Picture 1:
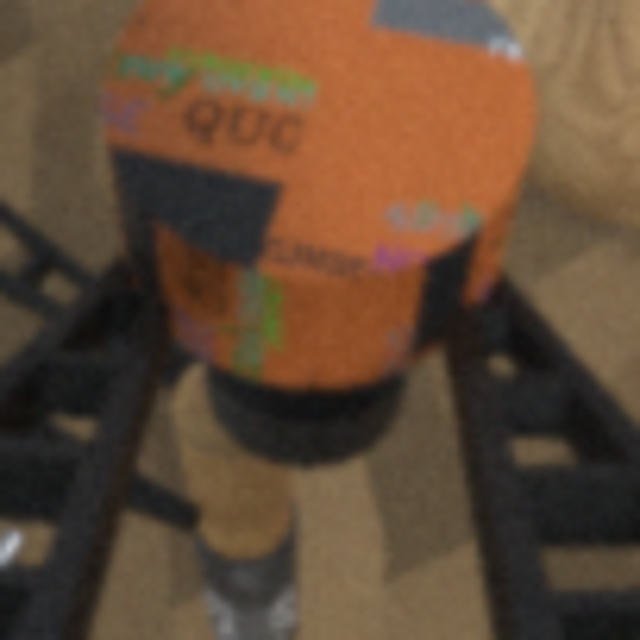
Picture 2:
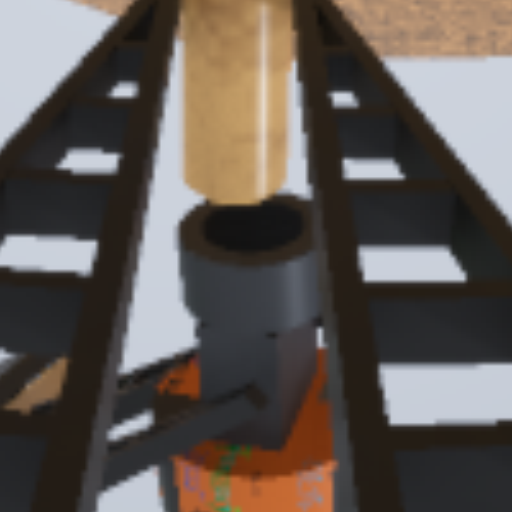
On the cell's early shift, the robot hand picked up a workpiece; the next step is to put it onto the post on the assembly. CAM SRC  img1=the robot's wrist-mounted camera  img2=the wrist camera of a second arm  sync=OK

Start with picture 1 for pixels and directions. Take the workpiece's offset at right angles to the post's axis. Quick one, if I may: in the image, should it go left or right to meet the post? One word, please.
left

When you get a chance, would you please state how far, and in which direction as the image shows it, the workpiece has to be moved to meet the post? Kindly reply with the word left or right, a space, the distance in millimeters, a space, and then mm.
left 9.1 mm
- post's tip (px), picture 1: (231, 400)
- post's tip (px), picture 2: (234, 186)

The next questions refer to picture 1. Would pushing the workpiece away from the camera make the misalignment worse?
No

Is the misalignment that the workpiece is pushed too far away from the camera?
No
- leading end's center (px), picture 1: (306, 379)
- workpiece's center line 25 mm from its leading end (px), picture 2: (260, 353)
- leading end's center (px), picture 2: (253, 225)
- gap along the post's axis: 12.2 mm
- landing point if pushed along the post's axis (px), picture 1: (305, 416)
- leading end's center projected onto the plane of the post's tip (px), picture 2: (254, 156)
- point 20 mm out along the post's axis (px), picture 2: (233, 299)
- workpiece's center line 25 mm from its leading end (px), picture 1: (311, 271)

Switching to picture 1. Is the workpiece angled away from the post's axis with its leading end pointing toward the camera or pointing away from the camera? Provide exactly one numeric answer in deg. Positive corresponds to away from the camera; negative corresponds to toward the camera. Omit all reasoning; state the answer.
-4

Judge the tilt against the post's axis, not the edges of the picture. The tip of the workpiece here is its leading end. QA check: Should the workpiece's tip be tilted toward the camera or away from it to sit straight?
The tip should be tilted 4° away from the camera.
